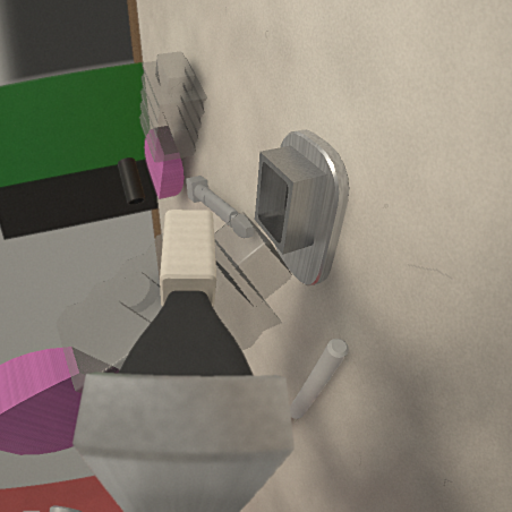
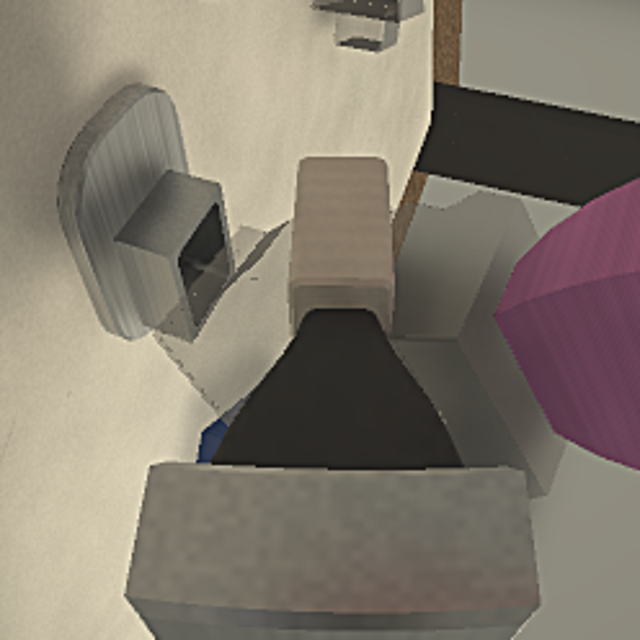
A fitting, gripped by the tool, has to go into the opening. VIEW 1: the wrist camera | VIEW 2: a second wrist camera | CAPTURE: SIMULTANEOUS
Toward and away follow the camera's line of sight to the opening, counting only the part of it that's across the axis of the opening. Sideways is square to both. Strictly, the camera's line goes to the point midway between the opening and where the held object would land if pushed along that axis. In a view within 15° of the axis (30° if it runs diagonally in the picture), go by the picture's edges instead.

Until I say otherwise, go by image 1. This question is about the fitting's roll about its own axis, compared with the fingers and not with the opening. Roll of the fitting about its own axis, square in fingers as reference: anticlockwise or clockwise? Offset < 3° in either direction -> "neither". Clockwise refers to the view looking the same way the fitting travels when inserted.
neither
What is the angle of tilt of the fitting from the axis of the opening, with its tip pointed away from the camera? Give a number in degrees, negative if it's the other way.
-19
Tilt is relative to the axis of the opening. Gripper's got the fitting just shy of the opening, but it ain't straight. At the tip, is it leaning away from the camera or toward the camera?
Toward
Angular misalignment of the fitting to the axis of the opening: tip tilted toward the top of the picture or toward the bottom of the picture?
up
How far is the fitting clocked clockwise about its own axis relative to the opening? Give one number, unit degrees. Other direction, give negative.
4
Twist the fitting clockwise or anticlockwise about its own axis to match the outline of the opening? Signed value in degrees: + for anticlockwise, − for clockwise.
4
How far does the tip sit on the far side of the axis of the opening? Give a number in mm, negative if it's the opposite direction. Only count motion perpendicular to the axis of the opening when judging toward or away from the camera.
-10.9
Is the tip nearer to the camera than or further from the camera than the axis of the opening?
nearer
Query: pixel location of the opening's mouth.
[271, 203]
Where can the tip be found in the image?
[268, 244]
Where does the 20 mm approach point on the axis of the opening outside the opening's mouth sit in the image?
[203, 219]
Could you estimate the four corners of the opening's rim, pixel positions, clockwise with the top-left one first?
[262, 159], [289, 185], [280, 246], [257, 218]
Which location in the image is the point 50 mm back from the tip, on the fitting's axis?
[109, 365]
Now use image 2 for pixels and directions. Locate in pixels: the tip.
[213, 350]
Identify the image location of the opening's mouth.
[206, 266]
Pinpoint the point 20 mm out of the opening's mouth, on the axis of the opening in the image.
[316, 299]
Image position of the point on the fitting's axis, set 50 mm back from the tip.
[513, 352]
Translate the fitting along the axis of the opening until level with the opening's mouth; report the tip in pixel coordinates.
[162, 331]
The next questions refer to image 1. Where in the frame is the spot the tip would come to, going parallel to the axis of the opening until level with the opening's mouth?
[300, 235]
